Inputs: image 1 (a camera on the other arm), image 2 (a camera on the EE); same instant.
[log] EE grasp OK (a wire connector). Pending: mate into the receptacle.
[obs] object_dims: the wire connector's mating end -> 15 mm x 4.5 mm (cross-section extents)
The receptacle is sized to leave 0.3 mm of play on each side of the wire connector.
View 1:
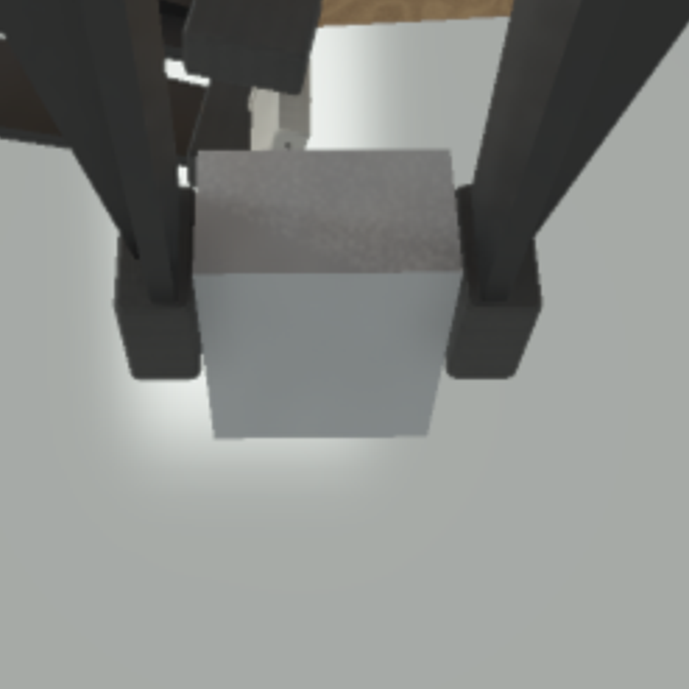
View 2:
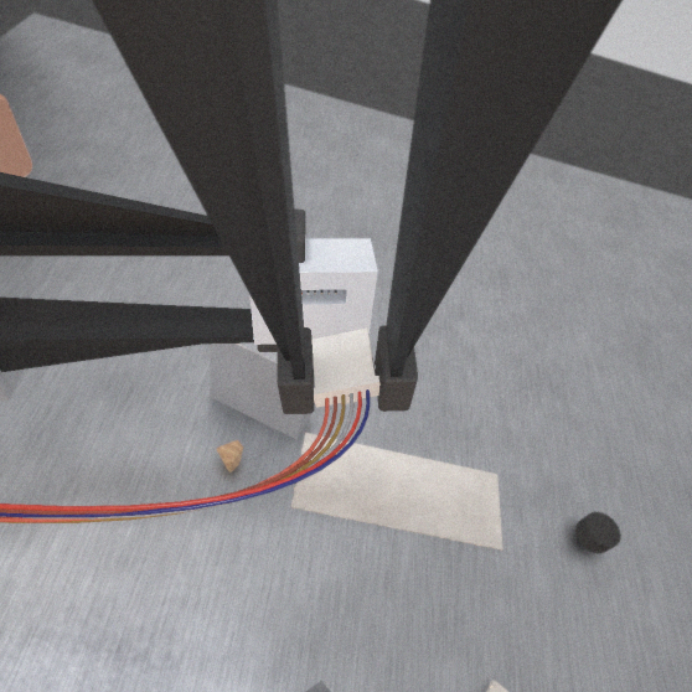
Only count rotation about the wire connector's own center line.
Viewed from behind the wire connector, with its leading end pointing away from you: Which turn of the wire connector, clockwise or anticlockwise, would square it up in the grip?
clockwise
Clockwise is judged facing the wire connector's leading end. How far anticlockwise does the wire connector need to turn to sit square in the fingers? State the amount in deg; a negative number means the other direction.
+12
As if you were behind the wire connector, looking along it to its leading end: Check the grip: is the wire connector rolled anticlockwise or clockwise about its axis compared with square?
anticlockwise
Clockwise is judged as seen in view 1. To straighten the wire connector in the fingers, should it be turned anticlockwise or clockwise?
anticlockwise
